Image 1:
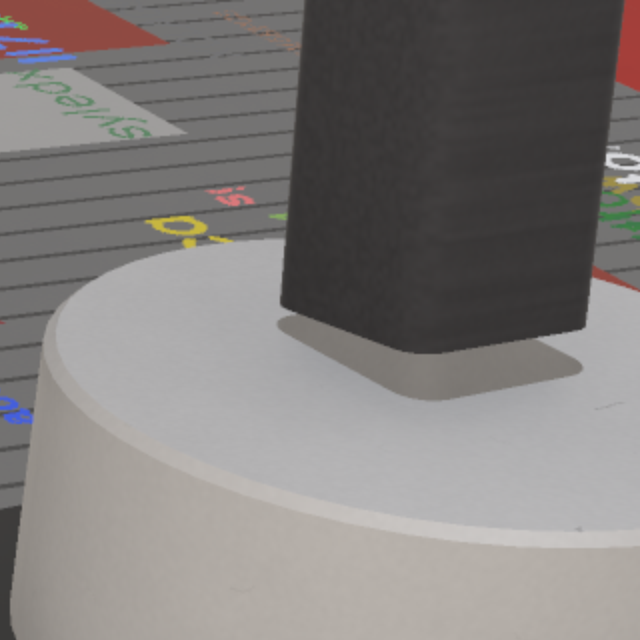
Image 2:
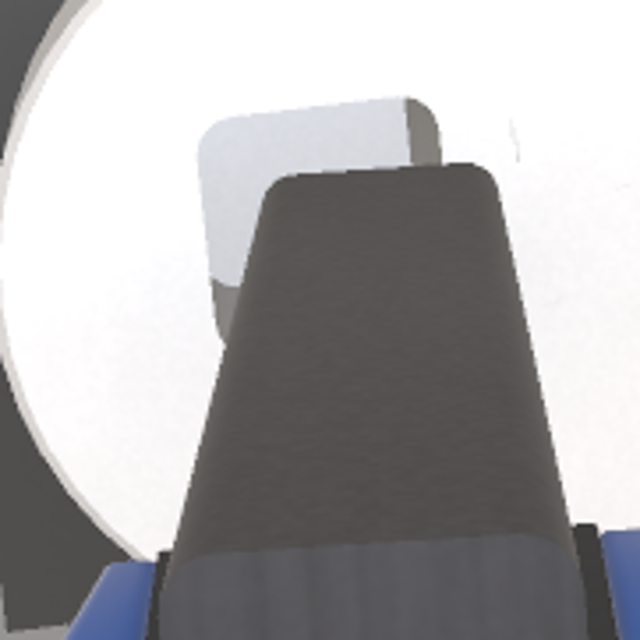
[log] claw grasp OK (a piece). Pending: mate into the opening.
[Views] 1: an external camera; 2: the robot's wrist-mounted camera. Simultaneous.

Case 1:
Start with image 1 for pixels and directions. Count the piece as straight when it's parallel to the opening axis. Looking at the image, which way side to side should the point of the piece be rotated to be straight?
Left
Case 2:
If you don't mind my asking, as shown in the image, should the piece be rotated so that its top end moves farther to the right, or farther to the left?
Its top end should move 4.8° farther to the right.
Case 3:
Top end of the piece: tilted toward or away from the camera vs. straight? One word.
away
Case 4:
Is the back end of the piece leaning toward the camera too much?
No
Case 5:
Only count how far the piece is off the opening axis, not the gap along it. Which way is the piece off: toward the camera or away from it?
Toward the camera, 5.9 mm.
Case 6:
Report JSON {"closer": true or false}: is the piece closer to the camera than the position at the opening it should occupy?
{"closer": true}
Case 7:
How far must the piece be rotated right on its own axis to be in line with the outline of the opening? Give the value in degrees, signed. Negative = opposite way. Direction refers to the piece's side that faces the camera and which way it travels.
1.8
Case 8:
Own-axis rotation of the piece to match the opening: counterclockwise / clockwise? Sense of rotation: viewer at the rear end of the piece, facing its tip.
Counterclockwise
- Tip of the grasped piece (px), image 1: (431, 314)
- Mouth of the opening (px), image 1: (428, 345)
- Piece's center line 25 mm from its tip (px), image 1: (461, 14)
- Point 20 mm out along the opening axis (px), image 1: (470, 121)
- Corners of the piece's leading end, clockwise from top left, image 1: (266, 301), (443, 274), (600, 326), (417, 357)
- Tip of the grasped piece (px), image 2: (386, 285)
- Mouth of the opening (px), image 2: (327, 226)
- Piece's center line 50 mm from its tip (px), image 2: (384, 484)
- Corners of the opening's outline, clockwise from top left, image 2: (192, 121), (435, 91), (460, 330), (219, 361)
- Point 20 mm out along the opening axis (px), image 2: (351, 281)
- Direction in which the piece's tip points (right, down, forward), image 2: [0.04, -0.09, 1.00]
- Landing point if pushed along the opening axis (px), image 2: (380, 271)
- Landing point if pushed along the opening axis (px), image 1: (420, 368)
